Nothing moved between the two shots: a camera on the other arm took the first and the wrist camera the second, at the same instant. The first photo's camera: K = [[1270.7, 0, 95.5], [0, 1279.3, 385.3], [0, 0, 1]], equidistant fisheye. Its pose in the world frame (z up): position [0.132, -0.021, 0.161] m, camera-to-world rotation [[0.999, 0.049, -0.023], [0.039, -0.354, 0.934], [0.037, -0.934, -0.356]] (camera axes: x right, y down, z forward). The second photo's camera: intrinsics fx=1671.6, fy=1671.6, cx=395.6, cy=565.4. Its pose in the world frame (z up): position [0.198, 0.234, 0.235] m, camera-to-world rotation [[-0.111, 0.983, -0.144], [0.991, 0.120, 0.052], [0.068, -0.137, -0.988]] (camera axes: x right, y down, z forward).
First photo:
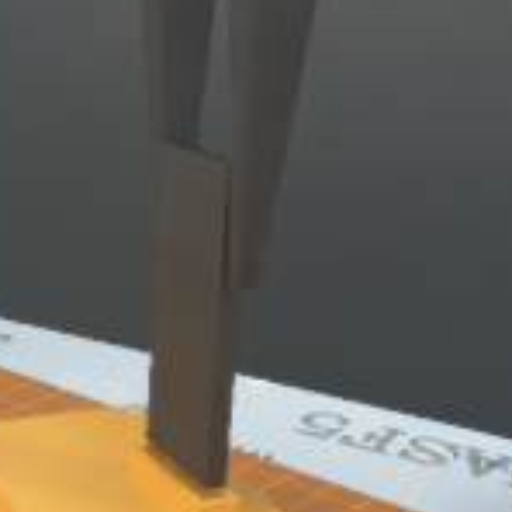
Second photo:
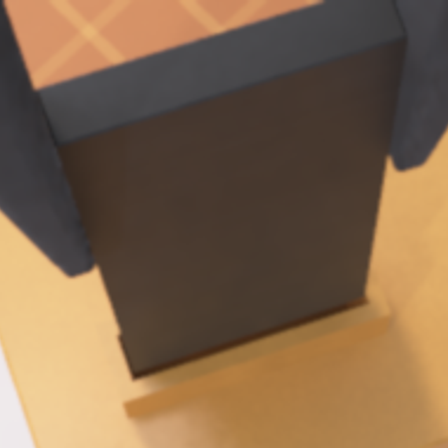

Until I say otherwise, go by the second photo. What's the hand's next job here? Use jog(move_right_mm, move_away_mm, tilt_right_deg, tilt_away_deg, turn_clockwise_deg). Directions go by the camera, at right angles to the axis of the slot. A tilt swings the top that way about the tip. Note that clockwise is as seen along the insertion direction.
jog(0.0, 0.1, 0, 0, 0)
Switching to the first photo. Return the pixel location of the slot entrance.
(183, 471)
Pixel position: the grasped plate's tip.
(184, 462)
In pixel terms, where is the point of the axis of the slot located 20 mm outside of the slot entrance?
(189, 382)
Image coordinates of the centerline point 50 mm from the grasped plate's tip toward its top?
(199, 229)
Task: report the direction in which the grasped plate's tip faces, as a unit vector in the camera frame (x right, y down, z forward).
[-0.04, 0.93, 0.36]
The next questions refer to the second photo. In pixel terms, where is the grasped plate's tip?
(243, 315)
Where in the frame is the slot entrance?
(243, 319)
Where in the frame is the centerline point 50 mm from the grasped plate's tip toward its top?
(229, 143)
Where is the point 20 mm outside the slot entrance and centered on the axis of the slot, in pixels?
(239, 263)
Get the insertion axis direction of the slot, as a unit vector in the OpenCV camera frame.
[-0.07, 0.14, 0.99]
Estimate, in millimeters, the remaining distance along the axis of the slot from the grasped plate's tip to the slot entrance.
1.9 mm
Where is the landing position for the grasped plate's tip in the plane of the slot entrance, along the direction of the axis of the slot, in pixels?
(243, 320)
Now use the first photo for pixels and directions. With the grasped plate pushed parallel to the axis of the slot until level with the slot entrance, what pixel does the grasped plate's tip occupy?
(183, 471)
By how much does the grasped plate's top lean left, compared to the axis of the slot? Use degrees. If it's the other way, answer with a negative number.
0.0
